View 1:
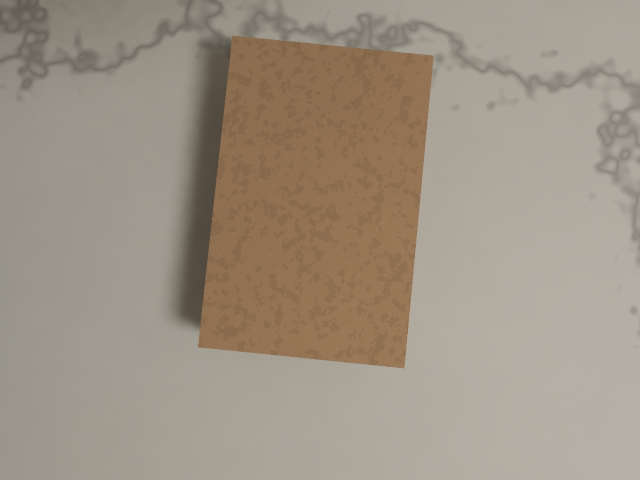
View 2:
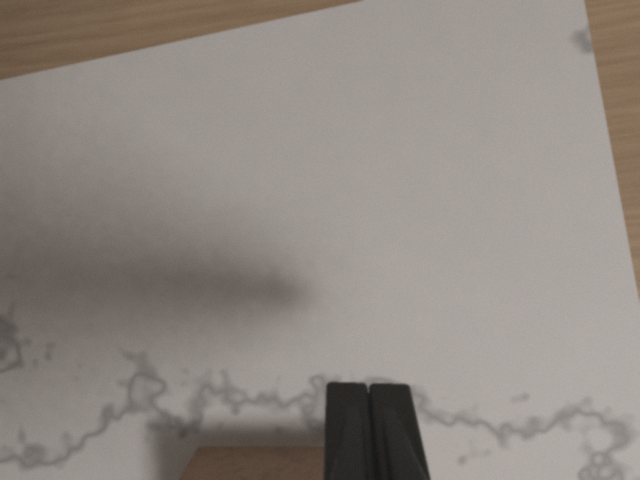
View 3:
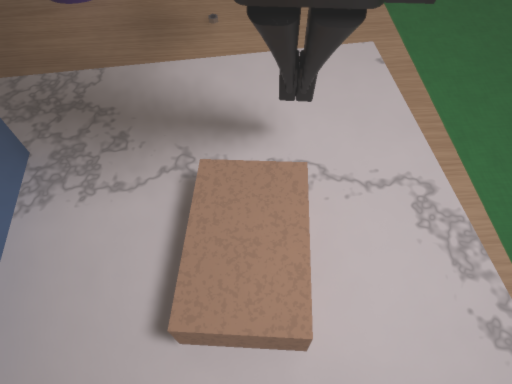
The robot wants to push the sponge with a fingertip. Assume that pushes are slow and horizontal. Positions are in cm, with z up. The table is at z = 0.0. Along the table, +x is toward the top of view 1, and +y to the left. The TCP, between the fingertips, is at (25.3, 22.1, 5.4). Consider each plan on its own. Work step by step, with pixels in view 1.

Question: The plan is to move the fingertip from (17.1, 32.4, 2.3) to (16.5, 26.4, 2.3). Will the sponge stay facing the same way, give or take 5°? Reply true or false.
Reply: Center of mass: (317, 204)
Path: (125, 183) to (294, 200)
The line of the push goes through the center of mass.
That leaves almost no lever to turn it.
Answer: true

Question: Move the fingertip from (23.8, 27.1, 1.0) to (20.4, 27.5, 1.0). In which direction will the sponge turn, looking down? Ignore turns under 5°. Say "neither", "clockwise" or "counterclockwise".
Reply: Center of mass: (317, 204)
Path: (277, 16) to (267, 104)
Looking along the push, its line passes 2.3 cm right of the center of mass.
Pushing on the right turns it counterclockwise.
Answer: counterclockwise

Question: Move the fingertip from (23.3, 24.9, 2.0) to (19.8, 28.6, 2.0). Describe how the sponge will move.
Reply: Center of mass: (317, 204)
Path: (336, 17) to (235, 111)
Looking along the push, its line passes 4.5 cm right of the center of mass.
Pushing on the right turns it counterclockwise.
Answer: It slides, and turns counterclockwise by about 25° (seen from above).

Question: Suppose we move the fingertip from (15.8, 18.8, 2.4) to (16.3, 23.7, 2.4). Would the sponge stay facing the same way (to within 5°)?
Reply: Center of mass: (317, 204)
Path: (508, 218) to (369, 204)
Looking along the push, its line passes 0.1 cm right of the center of mass.
That leaves almost no lever to turn it.
Answer: Yes.
